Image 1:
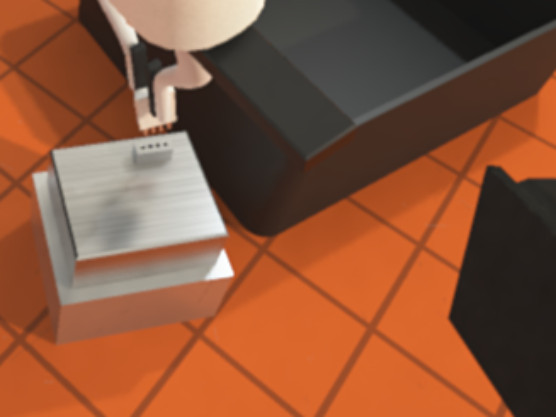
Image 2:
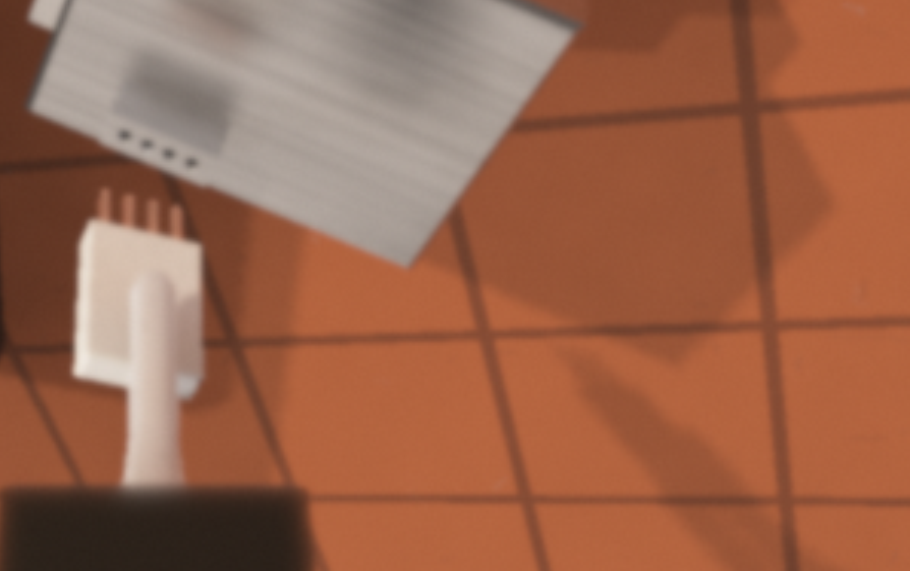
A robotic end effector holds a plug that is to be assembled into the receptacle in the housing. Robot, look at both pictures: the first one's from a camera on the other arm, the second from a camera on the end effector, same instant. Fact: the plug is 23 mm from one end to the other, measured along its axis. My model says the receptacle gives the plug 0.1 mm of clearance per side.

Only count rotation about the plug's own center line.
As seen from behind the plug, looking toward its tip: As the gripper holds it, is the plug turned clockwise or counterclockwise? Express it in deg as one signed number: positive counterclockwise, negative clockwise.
-19
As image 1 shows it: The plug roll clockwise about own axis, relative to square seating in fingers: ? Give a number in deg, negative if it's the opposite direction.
19
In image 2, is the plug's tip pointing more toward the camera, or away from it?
away
